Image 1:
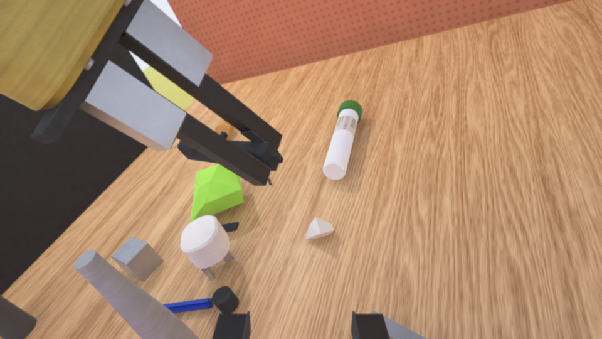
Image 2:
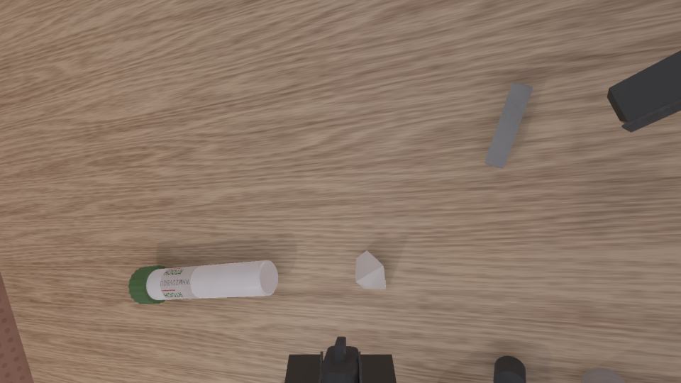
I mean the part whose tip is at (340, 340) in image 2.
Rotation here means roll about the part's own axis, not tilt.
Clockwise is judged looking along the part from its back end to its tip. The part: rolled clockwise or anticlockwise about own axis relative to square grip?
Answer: anticlockwise
